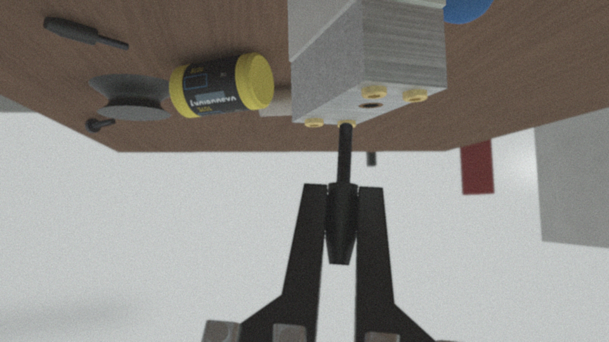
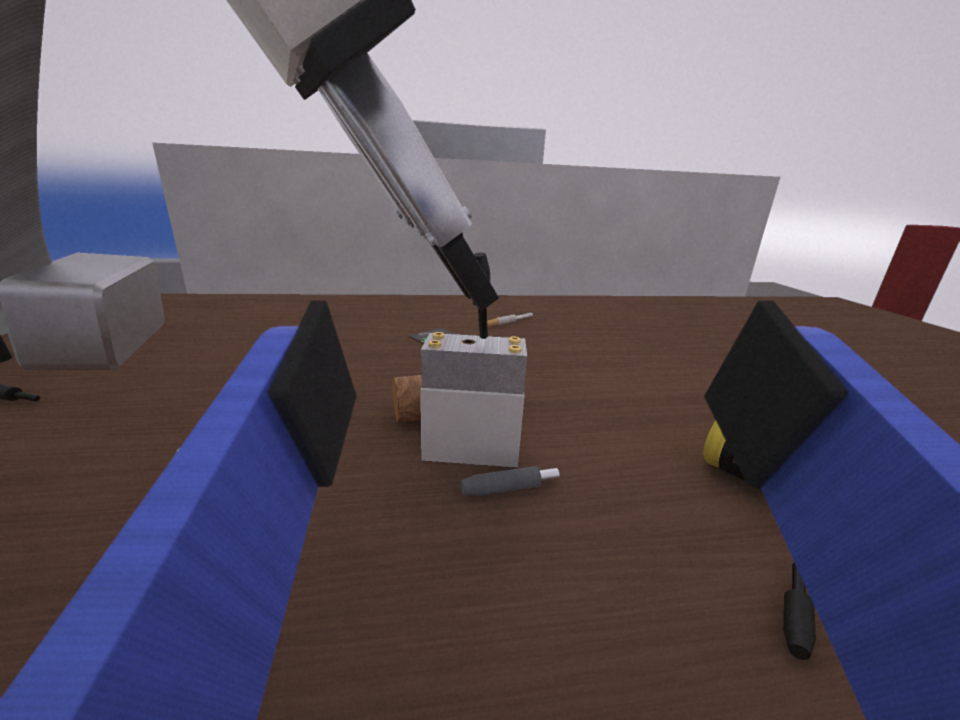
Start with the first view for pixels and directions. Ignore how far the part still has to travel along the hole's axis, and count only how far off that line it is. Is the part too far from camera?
Yes
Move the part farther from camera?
No
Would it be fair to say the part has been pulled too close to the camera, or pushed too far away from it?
pushed
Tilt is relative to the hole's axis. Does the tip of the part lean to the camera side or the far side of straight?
It leans to the far side, by 8°.
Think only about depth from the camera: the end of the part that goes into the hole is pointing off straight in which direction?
Away from the camera
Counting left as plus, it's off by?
7 mm
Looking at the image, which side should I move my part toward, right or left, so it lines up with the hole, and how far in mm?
Right, 7 mm
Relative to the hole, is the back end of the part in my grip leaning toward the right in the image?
No
